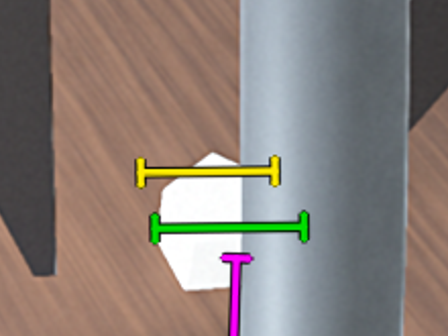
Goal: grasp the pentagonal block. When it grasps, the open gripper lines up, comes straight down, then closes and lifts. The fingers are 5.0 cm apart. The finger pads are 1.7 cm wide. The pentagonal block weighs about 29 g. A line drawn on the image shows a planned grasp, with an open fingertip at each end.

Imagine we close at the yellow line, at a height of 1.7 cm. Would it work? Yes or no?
No
